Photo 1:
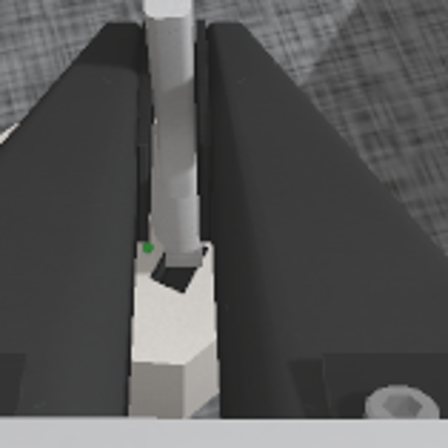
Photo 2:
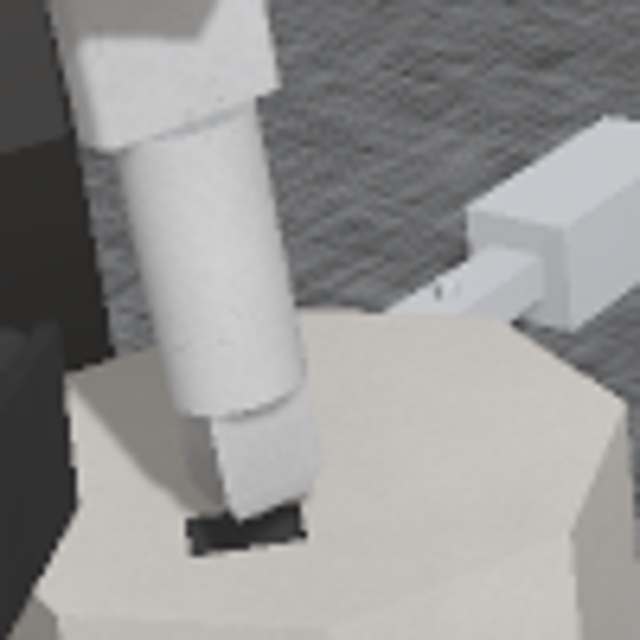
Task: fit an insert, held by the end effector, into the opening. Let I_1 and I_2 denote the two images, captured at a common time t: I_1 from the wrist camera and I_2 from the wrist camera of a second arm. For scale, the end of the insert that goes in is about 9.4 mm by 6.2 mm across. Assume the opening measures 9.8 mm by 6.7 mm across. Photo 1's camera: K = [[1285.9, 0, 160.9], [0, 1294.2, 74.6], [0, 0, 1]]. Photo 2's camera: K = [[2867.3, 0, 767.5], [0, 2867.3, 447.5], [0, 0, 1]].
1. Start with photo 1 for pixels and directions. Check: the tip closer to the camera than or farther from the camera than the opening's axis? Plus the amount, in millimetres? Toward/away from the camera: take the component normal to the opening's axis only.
1.5 mm farther

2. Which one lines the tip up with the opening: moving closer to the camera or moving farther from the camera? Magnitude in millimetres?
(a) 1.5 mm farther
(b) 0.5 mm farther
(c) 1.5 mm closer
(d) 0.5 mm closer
c

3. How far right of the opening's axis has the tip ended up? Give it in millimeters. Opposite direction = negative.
+1.0

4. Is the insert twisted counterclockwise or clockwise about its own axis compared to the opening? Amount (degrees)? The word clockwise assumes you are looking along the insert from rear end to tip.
27.2 deg counterclockwise

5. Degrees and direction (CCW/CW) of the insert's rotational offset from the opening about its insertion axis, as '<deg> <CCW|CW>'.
27.2 CCW

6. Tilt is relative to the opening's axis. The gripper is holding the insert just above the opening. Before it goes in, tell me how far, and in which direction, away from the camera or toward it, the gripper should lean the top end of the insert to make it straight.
2.2 degrees, away from the camera

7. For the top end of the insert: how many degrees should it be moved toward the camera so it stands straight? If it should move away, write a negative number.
-2.2°

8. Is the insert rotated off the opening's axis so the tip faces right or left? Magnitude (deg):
1.8 deg right

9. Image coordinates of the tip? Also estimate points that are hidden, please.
(184, 247)

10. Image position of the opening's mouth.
(179, 263)

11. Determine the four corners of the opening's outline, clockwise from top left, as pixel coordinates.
(175, 232), (209, 248), (183, 294), (148, 278)

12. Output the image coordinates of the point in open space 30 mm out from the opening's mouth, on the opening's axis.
(179, 176)

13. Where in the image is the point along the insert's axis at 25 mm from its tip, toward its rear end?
(180, 179)

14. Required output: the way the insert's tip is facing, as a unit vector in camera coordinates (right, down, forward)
[0.04, 0.53, 0.85]

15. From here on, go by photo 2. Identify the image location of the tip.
(262, 495)

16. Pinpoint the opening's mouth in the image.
(245, 529)

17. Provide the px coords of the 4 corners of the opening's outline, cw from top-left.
(185, 519), (300, 501), (307, 539), (189, 558)

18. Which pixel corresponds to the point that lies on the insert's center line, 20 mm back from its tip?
(217, 284)

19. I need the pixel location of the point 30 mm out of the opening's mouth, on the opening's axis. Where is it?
(195, 207)

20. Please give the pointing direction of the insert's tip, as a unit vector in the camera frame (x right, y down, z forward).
[0.10, 0.87, 0.49]

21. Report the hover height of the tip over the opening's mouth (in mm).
3.1

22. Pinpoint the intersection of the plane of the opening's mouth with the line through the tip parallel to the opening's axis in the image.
(267, 526)

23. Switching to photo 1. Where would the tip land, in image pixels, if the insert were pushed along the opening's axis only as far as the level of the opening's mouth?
(184, 255)

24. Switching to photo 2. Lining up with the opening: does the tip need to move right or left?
left

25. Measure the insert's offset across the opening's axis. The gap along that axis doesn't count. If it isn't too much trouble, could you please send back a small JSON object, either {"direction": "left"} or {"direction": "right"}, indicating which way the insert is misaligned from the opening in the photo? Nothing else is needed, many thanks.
{"direction": "right"}
